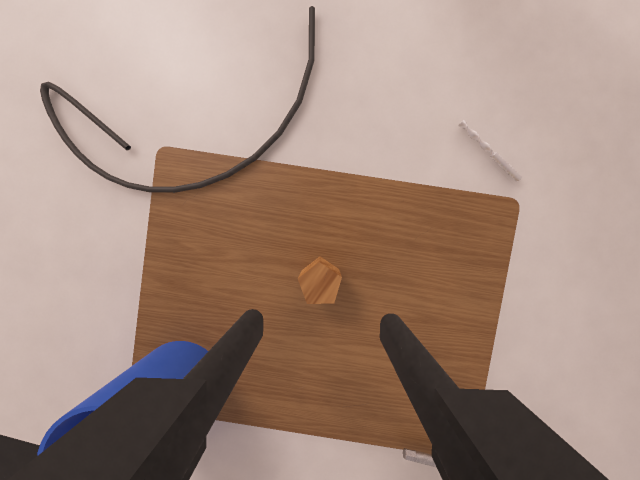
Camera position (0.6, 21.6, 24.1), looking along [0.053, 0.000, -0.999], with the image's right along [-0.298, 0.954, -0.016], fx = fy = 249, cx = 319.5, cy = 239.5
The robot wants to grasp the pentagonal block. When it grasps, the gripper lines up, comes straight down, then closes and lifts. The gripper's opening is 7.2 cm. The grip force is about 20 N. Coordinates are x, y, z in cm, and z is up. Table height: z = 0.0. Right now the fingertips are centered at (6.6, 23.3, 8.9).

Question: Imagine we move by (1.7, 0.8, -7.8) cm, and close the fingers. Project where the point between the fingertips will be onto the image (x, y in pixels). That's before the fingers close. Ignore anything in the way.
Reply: (325, 314)

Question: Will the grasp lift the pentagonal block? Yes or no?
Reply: No

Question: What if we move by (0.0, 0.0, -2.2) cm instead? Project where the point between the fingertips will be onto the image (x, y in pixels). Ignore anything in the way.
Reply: (321, 315)

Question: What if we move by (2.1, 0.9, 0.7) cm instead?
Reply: (325, 370)
